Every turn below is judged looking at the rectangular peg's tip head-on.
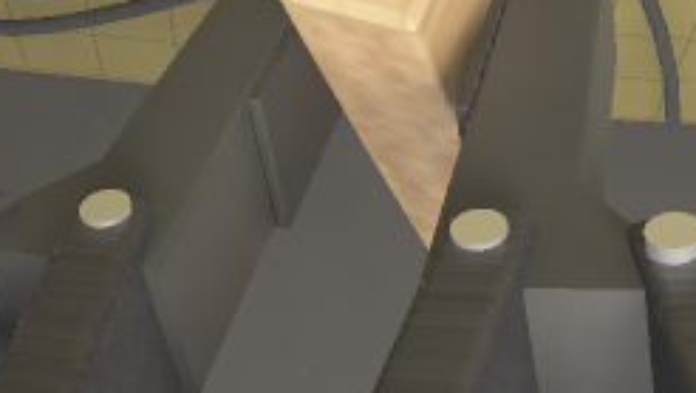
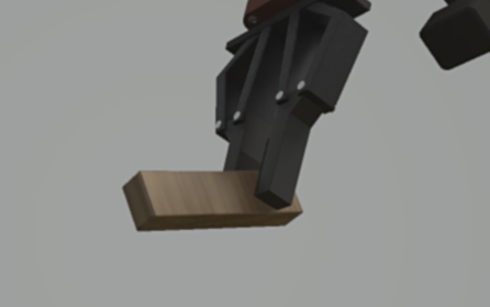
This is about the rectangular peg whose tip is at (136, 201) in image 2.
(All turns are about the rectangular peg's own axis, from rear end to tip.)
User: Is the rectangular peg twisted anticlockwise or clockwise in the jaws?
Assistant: anticlockwise

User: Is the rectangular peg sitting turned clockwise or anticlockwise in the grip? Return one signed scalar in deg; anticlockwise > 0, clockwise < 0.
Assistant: 14

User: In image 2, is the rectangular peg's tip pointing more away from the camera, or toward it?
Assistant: toward
